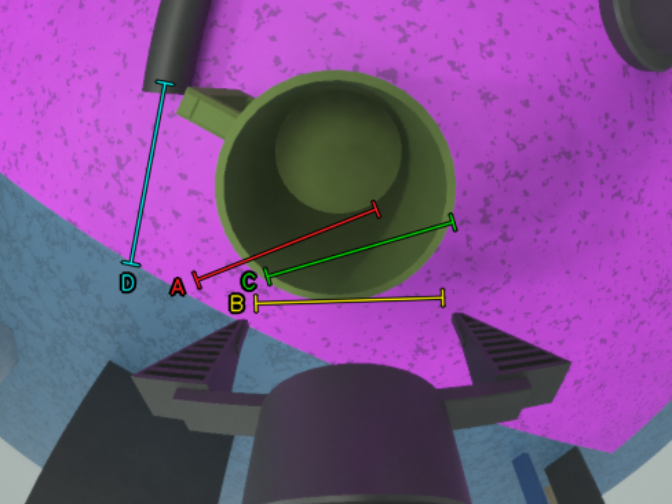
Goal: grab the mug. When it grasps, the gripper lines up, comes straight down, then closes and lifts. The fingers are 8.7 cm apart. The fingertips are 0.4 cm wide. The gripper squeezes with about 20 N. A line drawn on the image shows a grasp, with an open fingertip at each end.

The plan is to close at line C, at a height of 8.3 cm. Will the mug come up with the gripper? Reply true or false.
false
